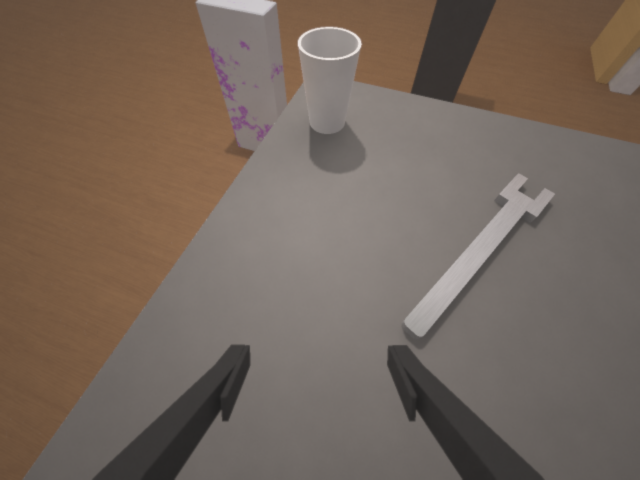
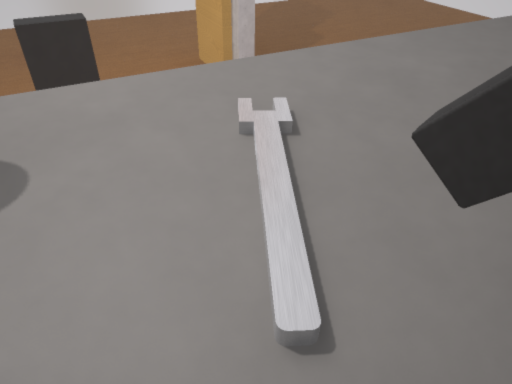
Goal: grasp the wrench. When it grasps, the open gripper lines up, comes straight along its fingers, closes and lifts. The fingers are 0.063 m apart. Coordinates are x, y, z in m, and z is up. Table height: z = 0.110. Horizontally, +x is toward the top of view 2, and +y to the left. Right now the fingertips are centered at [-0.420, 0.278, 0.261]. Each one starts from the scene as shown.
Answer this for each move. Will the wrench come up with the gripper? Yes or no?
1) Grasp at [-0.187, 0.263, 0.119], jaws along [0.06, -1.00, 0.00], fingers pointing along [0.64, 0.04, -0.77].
Yes
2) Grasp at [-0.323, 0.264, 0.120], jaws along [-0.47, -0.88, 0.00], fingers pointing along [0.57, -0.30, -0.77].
No
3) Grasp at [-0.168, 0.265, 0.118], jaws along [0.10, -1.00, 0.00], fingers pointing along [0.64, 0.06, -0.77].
Yes
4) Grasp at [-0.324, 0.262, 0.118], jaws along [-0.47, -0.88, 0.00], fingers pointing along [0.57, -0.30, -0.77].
No
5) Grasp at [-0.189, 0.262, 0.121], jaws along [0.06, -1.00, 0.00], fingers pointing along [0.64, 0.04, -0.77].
Yes
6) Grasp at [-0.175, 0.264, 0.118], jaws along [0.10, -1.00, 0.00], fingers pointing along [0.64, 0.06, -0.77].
Yes
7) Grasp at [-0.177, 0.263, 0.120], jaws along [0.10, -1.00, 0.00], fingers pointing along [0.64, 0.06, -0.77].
Yes
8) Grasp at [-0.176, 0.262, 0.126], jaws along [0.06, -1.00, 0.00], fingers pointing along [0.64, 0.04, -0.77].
No
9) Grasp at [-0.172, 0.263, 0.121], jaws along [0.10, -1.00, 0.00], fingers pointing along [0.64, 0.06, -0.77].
Yes
